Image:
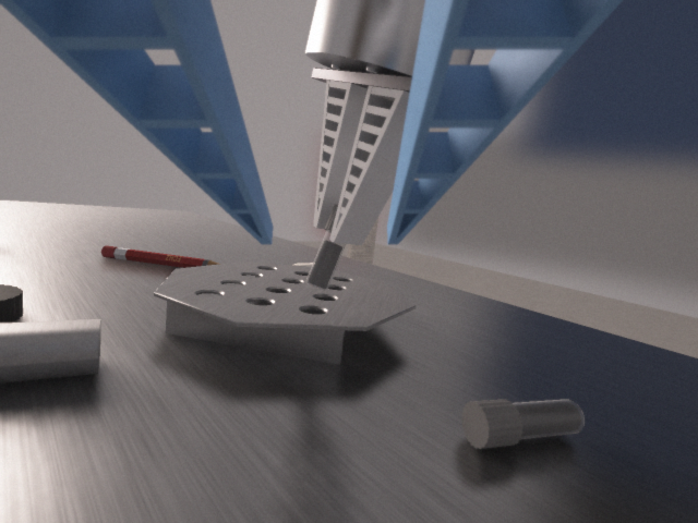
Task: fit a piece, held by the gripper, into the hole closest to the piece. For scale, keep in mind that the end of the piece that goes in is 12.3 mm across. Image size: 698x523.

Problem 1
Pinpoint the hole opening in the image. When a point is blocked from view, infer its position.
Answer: [313, 309]
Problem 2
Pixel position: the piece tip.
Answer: [315, 287]
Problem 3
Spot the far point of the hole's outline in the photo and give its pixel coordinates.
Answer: [313, 306]
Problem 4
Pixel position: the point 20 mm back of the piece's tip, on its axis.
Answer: [330, 252]
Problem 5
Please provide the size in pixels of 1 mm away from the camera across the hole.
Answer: 0.5
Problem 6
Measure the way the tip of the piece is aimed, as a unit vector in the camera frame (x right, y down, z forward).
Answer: [-0.38, 0.92, -0.10]
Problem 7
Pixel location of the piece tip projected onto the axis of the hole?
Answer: [315, 287]
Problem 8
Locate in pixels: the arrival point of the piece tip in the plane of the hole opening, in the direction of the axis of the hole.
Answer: [313, 309]
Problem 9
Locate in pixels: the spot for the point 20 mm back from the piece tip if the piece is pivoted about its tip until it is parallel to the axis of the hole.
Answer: [319, 249]
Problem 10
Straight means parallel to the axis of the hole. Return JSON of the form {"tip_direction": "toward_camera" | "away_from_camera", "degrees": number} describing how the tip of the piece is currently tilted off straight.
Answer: {"tip_direction": "toward_camera", "degrees": 14}
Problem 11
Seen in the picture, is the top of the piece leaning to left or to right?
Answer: right
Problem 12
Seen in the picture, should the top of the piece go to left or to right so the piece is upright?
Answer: left
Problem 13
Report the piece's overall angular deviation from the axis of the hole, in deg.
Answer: 21°
